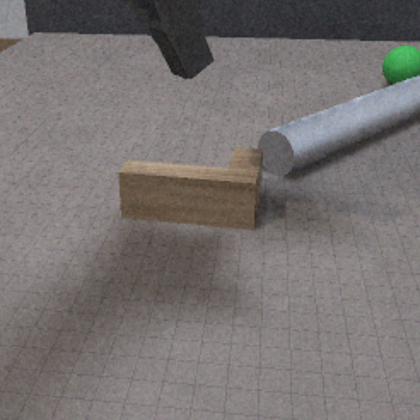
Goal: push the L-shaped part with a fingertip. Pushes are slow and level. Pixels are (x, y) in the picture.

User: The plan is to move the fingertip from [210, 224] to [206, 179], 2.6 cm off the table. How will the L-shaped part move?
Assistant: It slides along with almost no turn.
